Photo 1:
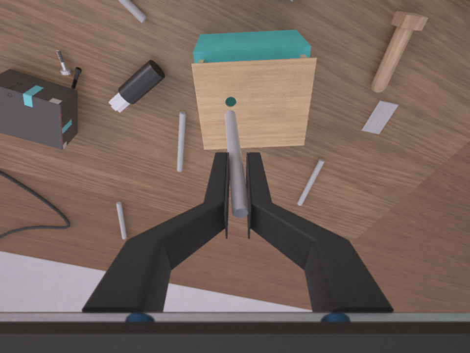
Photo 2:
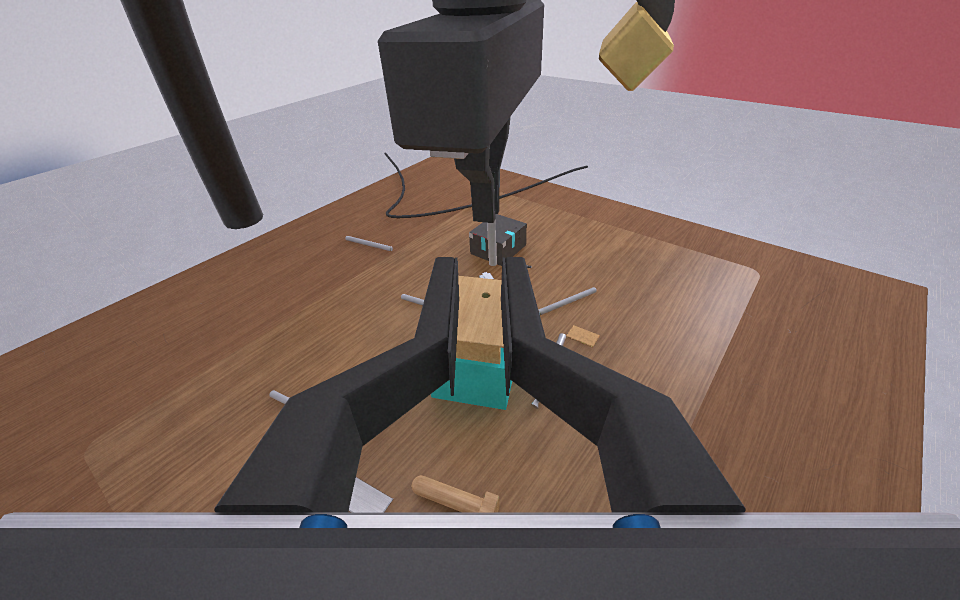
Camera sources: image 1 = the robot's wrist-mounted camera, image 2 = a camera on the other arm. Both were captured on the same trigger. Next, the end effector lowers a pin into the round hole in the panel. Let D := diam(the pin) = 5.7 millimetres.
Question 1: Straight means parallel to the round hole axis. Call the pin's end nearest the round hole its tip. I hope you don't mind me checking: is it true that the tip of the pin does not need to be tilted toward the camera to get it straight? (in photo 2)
No

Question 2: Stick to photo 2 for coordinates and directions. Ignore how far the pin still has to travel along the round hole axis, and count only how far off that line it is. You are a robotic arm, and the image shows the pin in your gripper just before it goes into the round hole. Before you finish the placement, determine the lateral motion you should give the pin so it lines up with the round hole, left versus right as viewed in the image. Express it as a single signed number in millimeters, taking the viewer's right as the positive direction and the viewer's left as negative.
-6.2 mm

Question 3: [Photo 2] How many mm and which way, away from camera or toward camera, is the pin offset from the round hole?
1.6 mm toward the camera.
